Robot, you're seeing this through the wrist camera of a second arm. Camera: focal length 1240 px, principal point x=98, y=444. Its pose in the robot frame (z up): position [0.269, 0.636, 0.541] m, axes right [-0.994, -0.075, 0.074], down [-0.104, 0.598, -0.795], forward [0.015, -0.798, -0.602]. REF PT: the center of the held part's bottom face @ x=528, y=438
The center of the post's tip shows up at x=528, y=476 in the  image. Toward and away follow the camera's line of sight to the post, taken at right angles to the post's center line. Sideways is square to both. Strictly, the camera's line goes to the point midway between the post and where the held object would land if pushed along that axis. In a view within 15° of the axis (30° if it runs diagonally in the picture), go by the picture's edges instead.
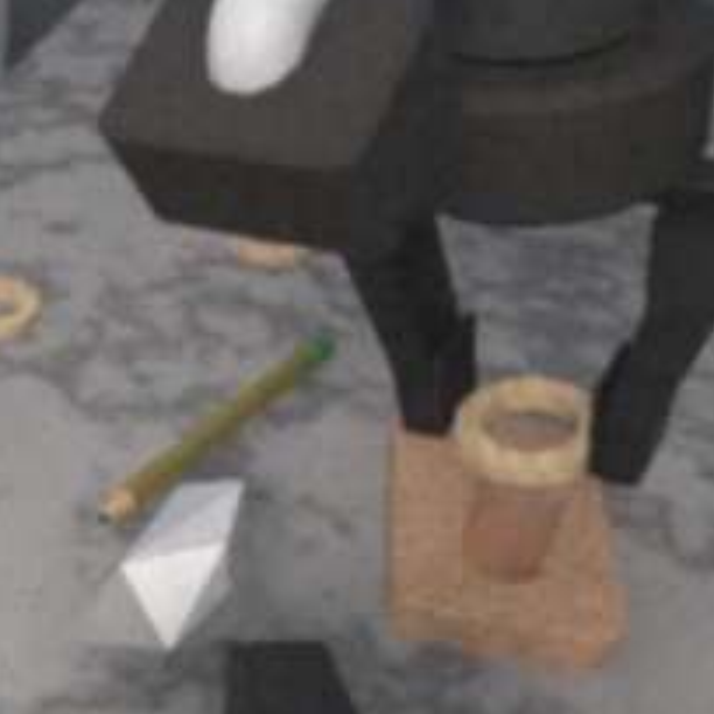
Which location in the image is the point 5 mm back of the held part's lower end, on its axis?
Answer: x=529, y=423
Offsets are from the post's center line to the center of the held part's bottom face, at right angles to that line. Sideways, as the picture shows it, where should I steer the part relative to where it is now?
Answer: Further right
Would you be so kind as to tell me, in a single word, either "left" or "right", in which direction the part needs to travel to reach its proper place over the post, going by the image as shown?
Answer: right
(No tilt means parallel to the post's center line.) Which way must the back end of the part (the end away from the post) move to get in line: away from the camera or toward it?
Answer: Away from the camera
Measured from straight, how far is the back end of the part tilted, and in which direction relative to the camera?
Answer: 9°, toward the camera
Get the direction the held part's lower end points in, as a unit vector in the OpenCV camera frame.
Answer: [0.20, 0.76, 0.62]
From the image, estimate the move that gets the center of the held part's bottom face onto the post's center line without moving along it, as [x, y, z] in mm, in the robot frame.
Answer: [-4.6, -3.0, 0.0]
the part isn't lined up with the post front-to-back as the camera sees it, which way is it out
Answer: forward, toward the camera
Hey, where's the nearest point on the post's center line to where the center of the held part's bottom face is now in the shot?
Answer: x=544, y=433
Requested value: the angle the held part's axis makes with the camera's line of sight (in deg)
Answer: 49 degrees
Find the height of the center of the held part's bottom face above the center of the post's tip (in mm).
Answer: 14 mm
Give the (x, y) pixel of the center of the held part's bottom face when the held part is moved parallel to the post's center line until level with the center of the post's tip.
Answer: x=513, y=481
